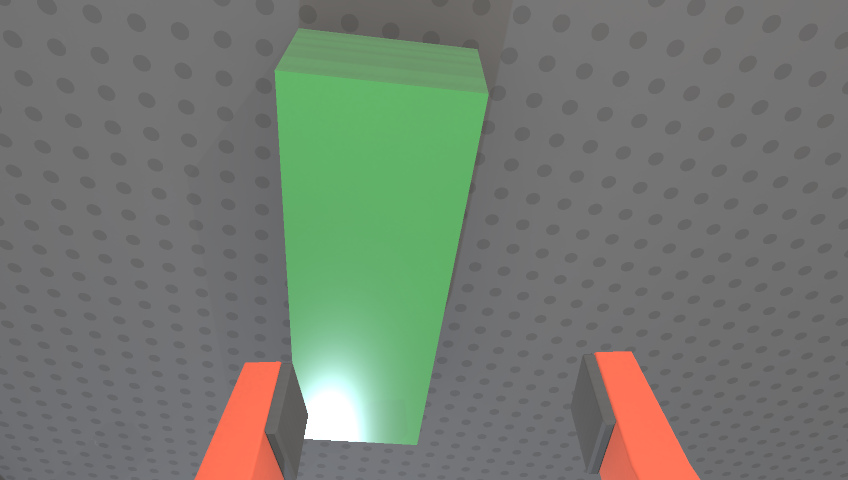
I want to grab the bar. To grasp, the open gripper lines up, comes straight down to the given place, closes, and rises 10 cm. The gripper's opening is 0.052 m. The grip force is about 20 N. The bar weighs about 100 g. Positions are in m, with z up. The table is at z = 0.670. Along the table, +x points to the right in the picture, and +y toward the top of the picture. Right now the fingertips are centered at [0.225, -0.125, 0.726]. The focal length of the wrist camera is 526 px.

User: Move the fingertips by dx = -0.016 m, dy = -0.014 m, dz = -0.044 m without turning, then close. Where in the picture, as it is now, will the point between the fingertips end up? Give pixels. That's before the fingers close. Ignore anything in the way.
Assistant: [371, 281]

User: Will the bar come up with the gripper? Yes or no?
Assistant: Yes
